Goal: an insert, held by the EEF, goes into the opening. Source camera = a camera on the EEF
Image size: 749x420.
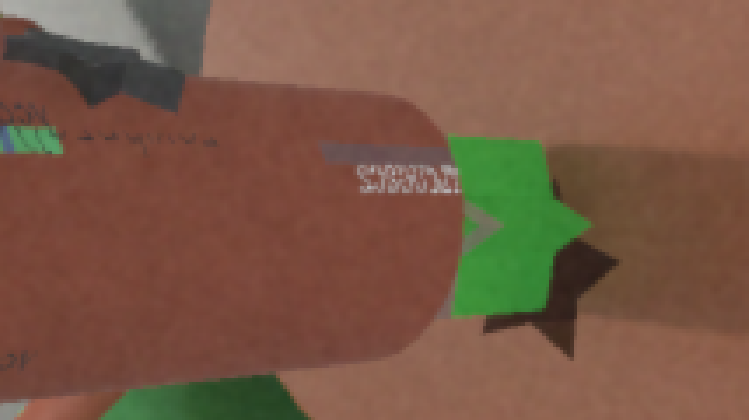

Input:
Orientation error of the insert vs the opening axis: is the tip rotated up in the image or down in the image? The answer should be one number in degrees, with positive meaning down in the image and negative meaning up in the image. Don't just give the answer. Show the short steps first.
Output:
Tip at (522, 225)
30 mm back along its center line: (150, 230)
If it were straight, that would be at (143, 226)
The difference has a component of 4.4 px down in the image
At about 21.07 px/mm, that's 4.4 / 21.07 = 0.2 mm
Its tail end leans asin(0.2 / 30) = 0° that way
Answer: 0
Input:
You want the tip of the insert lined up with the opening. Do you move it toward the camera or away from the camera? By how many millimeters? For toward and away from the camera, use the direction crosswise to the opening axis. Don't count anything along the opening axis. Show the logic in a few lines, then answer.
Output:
Tip at (522, 225), opening at (539, 271)
Gap along the axis ≈ 0.2 mm
Pushed straight in, it lands at (525, 225)
Its miss has a component of 13.9 px away from the camera
Scale that way ≈ 13.19 px/mm
Offset = 13.9 / 13.19 = 1.1 mm
Answer: toward, 1.1 mm
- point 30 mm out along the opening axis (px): (164, 285)
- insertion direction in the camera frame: [0.44, 0.00, 0.90]
